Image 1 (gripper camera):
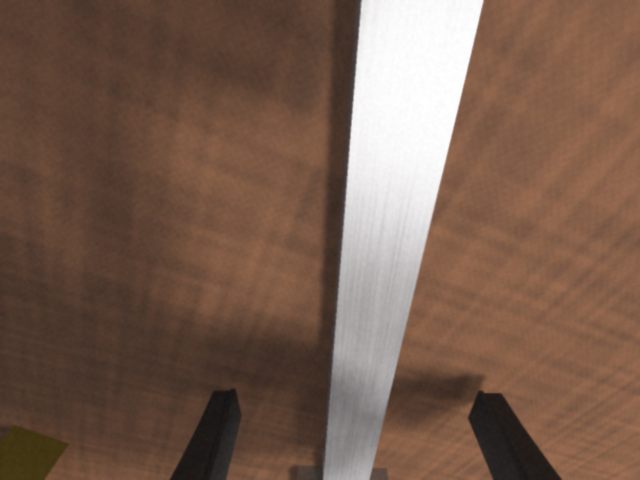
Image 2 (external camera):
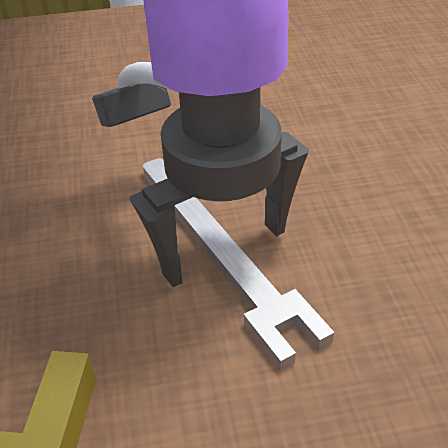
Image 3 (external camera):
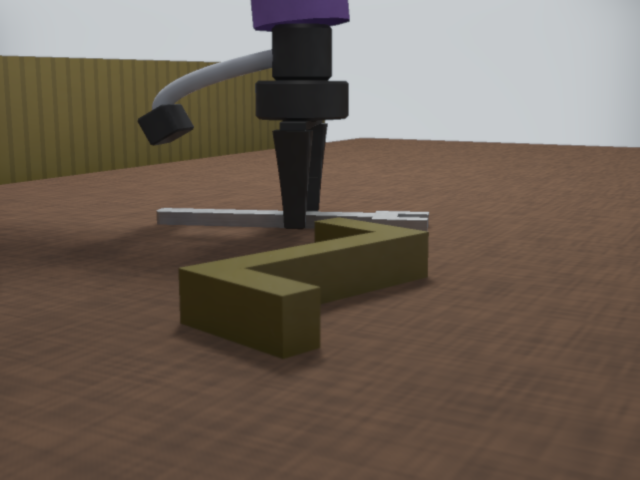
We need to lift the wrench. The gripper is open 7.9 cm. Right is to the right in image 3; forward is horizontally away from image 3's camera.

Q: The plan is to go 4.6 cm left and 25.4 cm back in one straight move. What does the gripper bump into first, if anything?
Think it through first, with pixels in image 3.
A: Path of the gripper's tip: (302, 219) to (200, 301)
Height above the table: 0.6 cm to 0.6 cm
After 3.1 cm, a finger hits the wrench at (292, 211).
Answer: The wrench
